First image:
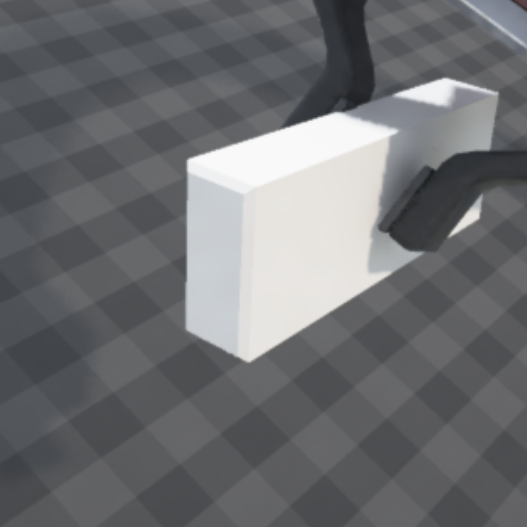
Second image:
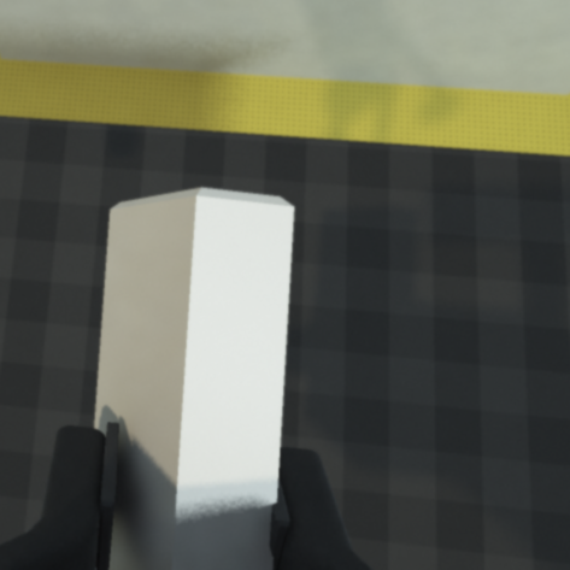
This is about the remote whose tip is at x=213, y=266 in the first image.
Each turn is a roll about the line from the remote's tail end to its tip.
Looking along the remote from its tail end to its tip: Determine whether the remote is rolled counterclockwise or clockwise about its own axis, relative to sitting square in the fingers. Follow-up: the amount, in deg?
21° clockwise
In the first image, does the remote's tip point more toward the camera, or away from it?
toward
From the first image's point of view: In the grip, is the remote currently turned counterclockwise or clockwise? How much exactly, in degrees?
21° counterclockwise
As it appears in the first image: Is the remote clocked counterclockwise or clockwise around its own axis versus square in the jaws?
counterclockwise
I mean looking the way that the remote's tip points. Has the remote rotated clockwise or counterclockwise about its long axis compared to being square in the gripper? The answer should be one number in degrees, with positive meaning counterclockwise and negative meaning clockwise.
-21
